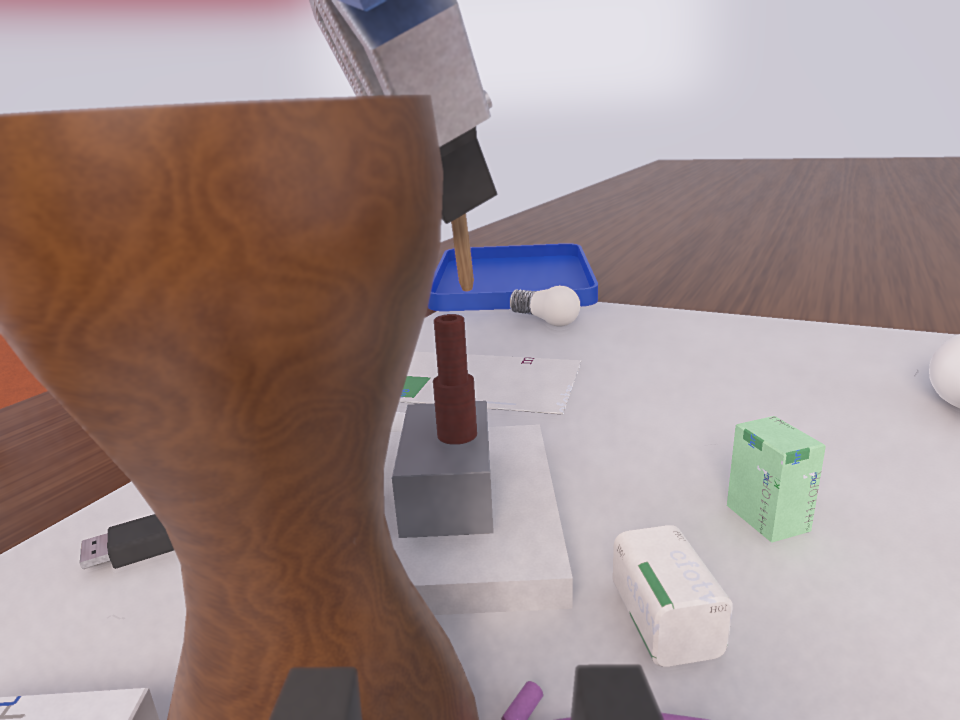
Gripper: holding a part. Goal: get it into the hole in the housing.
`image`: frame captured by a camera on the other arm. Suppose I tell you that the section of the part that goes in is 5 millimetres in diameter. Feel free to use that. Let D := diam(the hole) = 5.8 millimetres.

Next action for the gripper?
Swing the part's top 3.5 degrees to the right and 13.6 degrees further from the camera, pivoting on its tip. Shift the part 0.68 cm to the left and 0.37 cm nearer to the camera. Then slide it straight in.
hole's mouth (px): (448, 318)
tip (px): (467, 288)
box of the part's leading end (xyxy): [462, 286, 472, 291]
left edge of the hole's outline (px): (440, 318)
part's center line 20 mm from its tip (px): (460, 233)
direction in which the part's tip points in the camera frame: [0.10, 0.81, 0.58]
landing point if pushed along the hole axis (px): (468, 313)
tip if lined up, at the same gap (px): (447, 293)
